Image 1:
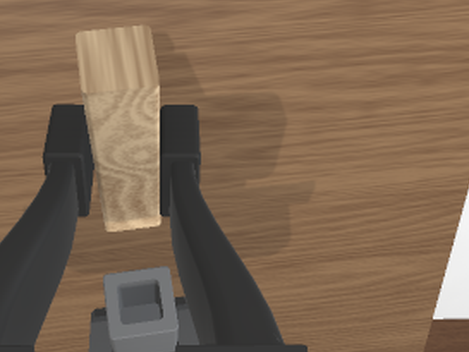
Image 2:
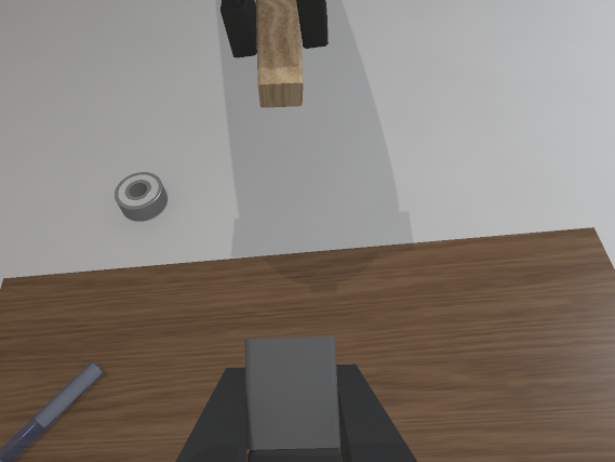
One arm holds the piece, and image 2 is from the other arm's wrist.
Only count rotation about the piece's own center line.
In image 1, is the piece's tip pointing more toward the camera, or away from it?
away

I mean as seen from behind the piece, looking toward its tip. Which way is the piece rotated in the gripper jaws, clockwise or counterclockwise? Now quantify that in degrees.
8.2 deg counterclockwise

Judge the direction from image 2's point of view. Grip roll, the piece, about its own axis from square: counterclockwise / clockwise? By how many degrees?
8.2 deg clockwise

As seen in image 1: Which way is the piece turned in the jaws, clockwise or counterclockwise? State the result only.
counterclockwise
